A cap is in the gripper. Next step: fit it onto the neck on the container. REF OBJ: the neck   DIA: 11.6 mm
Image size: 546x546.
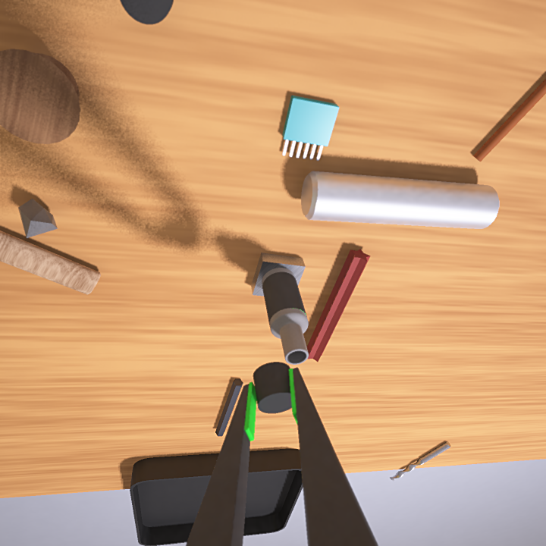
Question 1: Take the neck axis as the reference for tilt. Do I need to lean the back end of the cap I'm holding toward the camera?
Yes.
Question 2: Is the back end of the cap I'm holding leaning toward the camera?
No.
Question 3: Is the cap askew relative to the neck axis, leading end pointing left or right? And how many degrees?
Left, 1.0°
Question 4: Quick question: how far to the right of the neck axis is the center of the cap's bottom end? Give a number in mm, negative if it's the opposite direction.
-13.1
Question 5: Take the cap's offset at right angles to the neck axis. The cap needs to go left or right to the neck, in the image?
Right
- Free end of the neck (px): (296, 357)
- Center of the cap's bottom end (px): (271, 372)
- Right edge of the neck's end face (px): (308, 354)
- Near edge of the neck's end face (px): (295, 349)
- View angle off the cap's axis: 58.5°
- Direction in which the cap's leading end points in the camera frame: [-0.17, -0.68, 0.71]
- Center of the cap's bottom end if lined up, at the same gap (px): (299, 369)
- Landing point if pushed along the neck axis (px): (269, 360)
